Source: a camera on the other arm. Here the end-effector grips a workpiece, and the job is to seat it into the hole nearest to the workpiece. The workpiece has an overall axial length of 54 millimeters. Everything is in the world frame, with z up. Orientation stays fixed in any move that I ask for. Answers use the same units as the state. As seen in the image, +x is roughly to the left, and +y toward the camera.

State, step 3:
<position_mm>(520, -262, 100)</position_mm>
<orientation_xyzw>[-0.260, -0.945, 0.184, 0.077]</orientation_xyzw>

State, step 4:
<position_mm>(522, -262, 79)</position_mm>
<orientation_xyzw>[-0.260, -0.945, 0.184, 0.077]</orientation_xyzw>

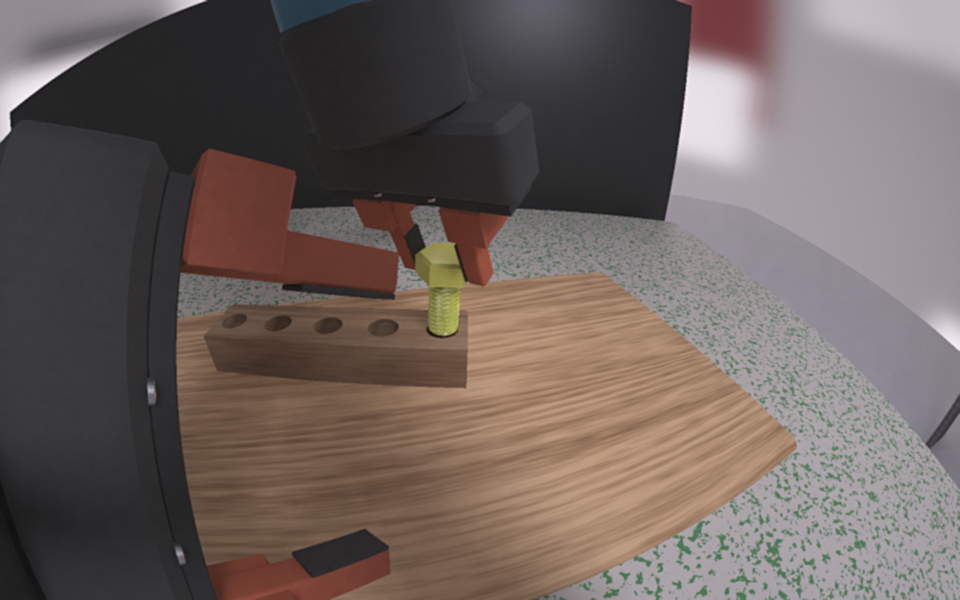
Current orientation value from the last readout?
[-0.260, -0.945, 0.184, 0.077]

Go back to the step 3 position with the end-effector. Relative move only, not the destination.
(-2, 0, 21)

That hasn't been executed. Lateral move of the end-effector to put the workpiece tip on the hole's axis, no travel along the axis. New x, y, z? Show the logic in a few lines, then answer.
Now at (522, -262, 79)
Move by (1, -1, 0)
x: 522 + 1 = 523
y: -262 - 1 = -263
z: 79 + 0 = 79
Final answer: (523, -263, 79)
